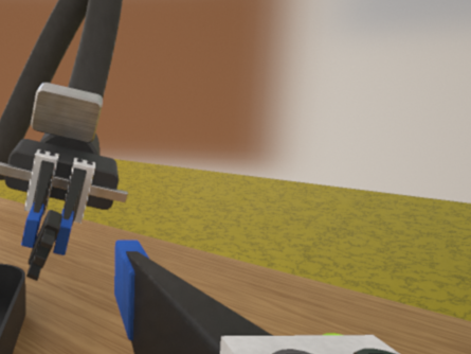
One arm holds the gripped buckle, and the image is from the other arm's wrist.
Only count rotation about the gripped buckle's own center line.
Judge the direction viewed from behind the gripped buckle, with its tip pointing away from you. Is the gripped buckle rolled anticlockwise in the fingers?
Yes
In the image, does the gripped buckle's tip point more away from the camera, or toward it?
Toward
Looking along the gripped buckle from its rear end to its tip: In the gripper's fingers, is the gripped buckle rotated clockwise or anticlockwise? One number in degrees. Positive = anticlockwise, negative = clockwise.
10.2
